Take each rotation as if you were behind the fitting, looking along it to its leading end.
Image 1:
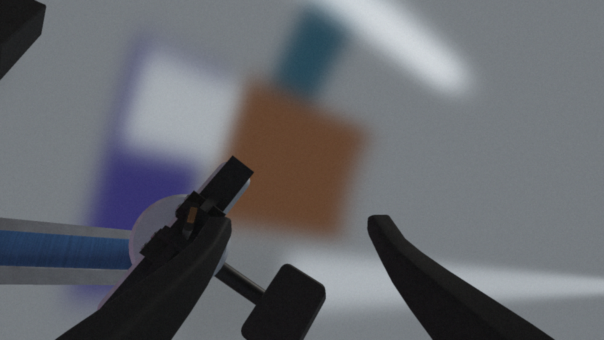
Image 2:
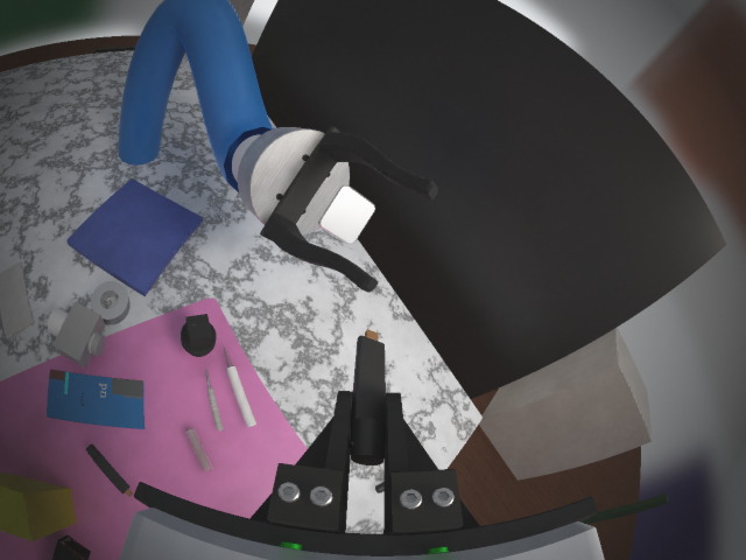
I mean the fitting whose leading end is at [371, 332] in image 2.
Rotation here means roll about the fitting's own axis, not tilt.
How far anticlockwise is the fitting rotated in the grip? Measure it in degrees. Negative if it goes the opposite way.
-24
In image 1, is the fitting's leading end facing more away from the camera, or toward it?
toward
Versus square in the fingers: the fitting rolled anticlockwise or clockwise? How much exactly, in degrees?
24° clockwise
